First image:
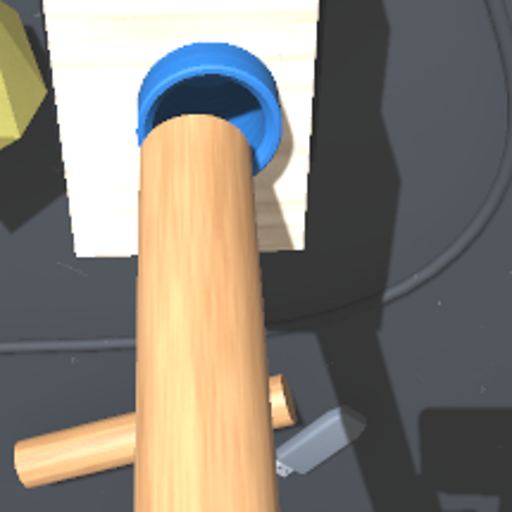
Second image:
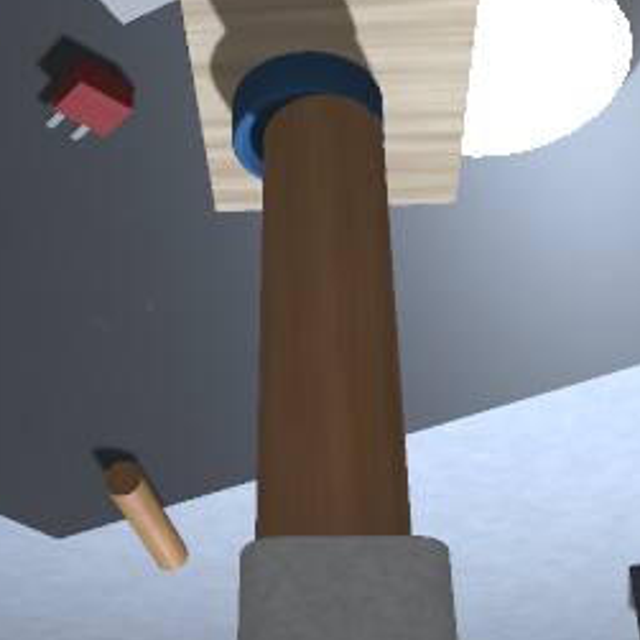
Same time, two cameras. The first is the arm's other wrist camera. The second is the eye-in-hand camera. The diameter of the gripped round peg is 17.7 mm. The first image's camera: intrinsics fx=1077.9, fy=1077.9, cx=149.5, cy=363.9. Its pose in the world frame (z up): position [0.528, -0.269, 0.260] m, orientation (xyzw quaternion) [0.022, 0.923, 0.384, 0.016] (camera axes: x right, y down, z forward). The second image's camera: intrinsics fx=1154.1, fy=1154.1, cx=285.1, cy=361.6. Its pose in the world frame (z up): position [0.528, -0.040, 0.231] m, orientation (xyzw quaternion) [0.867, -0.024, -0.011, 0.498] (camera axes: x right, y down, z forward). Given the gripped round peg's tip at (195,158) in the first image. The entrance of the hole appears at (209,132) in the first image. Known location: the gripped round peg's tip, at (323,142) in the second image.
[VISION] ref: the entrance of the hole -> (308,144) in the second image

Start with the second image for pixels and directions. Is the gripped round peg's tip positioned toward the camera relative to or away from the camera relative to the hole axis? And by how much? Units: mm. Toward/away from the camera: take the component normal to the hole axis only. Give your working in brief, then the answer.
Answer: The second image: tip at (323,142), hole at (308,144)
The first image: tip at (195,158), hole at (209,132)
Let g be the gap along the axis, d the offset away from the second image's camera, and s the offset to the right in the second image
s ≈ 2.3 mm
In the second image it looks -0.2 mm out along the axis: 0.76 g + 0.66 d - 0.01 s = -0.2
In the first image it looks 3.9 mm out along the axis: 0.55 g - 0.84 d - 0.03 s = 3.9
Solving: g = 2.5 mm, d = -3.1 mm
Final answer: toward, 3.1 mm

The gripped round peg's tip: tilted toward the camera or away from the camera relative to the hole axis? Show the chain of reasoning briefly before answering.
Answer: Tip at (323,142)
50 mm back along its center line: (330,421)
If it were straight, that would be at (332,447)
The difference has a component of 23.0 px toward the camera
At about 3.64 px/mm, that's 23.0 / 3.64 = 6.3 mm
Its tail end leans asin(6.3 / 50) = 7° that way, so its tip points away from the camera
Final answer: away
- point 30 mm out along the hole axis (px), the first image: (215,254)
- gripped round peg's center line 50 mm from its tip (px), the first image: (203,420)
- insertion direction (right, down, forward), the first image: [0.01, -0.71, 0.70]
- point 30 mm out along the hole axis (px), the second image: (311,311)
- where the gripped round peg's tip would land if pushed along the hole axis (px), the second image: (323,129)
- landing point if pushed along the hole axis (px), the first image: (194,149)
